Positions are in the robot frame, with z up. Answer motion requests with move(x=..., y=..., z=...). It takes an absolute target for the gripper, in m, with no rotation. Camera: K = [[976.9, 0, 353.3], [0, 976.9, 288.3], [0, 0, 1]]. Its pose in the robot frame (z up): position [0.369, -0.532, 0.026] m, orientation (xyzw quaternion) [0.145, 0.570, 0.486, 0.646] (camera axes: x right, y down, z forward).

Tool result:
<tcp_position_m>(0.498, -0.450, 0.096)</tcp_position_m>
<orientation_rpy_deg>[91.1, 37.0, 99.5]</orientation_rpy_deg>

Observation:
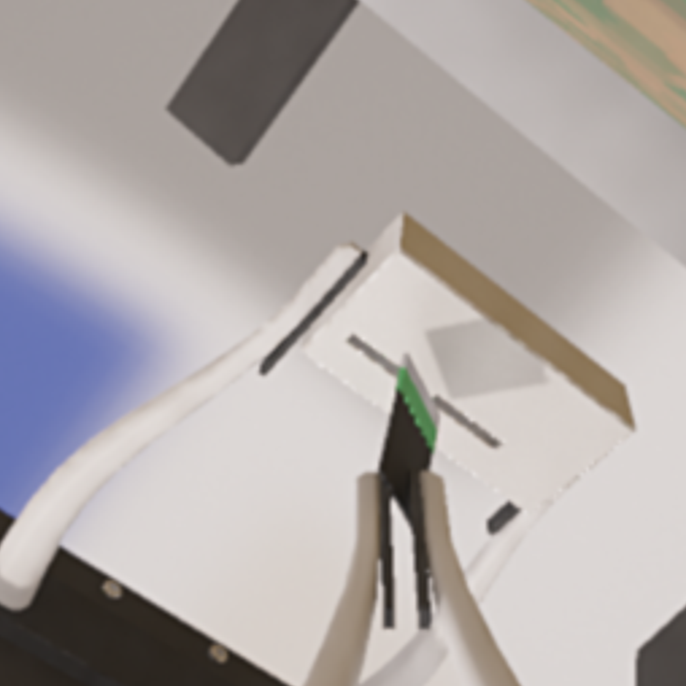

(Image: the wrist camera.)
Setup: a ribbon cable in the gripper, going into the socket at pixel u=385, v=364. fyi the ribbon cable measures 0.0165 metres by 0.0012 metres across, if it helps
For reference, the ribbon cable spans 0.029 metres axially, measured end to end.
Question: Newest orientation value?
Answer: [91.1, 37.0, 99.5]
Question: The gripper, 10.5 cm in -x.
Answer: move(x=0.393, y=-0.450, z=0.096)
